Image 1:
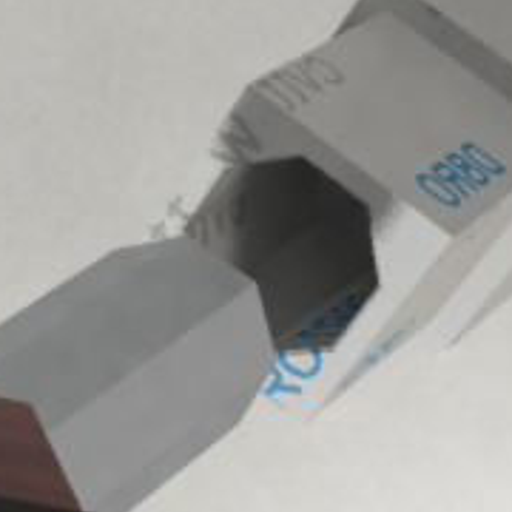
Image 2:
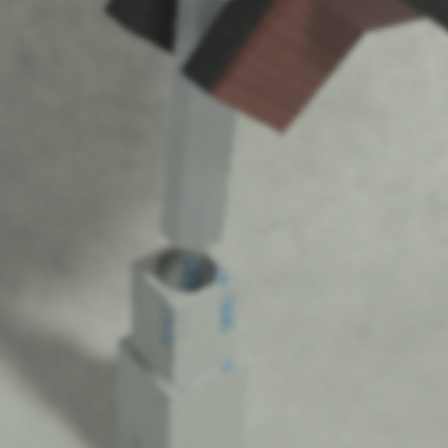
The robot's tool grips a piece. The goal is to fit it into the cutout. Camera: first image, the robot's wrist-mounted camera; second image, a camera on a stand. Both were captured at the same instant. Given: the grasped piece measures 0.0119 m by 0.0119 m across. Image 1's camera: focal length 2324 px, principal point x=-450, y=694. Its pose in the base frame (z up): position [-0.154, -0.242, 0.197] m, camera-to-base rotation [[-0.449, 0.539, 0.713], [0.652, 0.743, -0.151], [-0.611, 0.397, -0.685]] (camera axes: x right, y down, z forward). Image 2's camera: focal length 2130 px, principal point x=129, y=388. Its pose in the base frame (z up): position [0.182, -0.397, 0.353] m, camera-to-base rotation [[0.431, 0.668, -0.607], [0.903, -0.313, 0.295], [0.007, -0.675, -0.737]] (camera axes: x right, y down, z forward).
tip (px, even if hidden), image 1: x=182, y=332
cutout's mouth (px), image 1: x=276, y=258
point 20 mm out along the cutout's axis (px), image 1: x=137, y=352
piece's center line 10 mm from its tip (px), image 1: x=100, y=392
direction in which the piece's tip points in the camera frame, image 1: [0.64, -0.44, 0.63]
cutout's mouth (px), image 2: x=185, y=269
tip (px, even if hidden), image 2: x=192, y=230
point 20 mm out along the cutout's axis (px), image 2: x=188, y=195
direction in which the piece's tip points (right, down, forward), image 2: [-0.04, 0.62, 0.78]
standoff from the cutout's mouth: 12.0 mm
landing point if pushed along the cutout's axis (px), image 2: x=190, y=274
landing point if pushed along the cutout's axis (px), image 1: x=263, y=277
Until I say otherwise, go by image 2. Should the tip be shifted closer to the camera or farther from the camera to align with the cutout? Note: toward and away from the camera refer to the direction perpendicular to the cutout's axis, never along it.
farther
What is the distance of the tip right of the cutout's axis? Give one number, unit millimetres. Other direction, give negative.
+0.9
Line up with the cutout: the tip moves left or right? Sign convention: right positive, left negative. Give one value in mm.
-0.9
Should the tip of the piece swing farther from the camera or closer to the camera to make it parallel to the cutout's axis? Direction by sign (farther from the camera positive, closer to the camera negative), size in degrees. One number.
-4
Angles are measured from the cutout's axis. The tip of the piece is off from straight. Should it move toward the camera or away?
toward
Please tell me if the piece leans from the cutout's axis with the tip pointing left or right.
left
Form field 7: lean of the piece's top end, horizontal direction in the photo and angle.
Right, 2°
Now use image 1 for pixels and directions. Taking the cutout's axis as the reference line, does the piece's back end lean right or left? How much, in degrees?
left, 2°
